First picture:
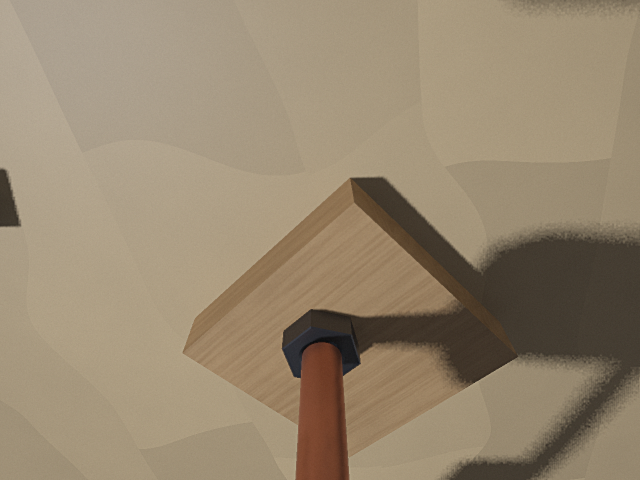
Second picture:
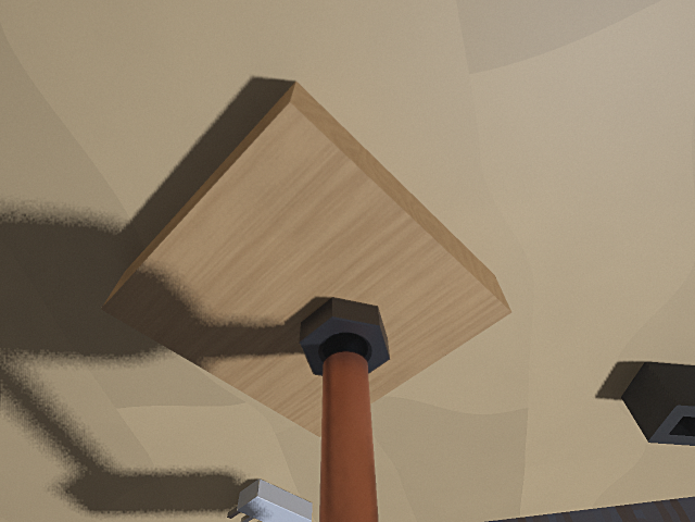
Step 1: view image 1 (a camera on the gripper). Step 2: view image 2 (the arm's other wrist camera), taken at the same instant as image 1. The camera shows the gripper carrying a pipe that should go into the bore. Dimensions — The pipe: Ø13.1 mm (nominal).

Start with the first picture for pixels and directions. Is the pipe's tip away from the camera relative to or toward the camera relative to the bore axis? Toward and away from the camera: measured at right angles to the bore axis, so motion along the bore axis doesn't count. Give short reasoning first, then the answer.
The first picture: tip at (321, 358), bore at (321, 357)
The second picture: tip at (345, 366), bore at (345, 352)
Let g be the gap along the axis, d the offset away from the first picture's camera, and s the offset to the right in the first picture
s ≈ 0.0 mm
In the first picture it looks 0.2 mm out along the axis: 0.71 g + 0.7 d = 0.2
In the second picture it looks 4.2 mm out along the axis: 0.71 g - 0.7 d = 4.2
Solving: g = 3.1 mm, d = -2.9 mm
So: toward
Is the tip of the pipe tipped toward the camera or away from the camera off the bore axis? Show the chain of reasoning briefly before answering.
If it were straight, the pipe would be seen about 46° from end-on
It's seen about 42° from end-on
Its tail end leans 46 - 42 = 4° toward the camera, so its tip points away from the camera
So: away
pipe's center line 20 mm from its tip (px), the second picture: (346, 428)
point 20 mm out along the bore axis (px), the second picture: (346, 408)
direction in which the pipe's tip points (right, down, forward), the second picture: [-0.02, -0.62, 0.79]
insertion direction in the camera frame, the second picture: [-0.01, -0.56, 0.83]
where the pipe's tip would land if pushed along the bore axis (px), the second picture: (345, 358)
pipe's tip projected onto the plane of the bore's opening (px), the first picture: (321, 351)
